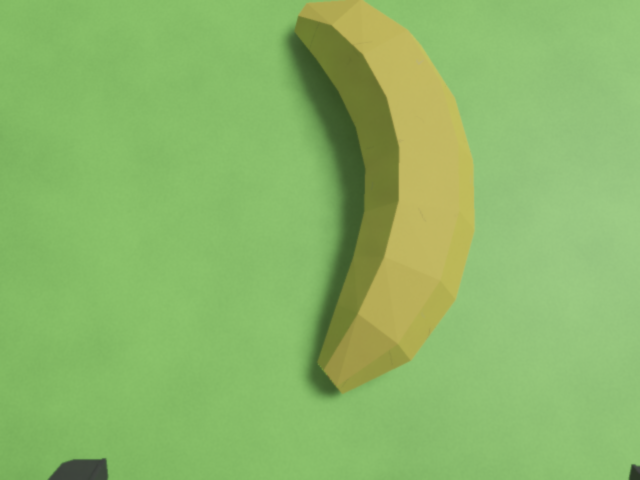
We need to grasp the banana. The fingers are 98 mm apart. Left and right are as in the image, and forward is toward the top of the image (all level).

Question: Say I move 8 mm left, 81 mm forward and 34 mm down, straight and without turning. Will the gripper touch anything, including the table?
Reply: No
